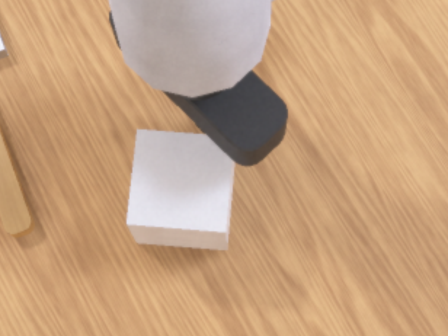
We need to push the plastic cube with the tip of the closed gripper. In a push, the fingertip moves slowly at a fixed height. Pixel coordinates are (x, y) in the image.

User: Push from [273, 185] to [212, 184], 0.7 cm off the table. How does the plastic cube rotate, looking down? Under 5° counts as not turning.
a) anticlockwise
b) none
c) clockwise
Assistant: a
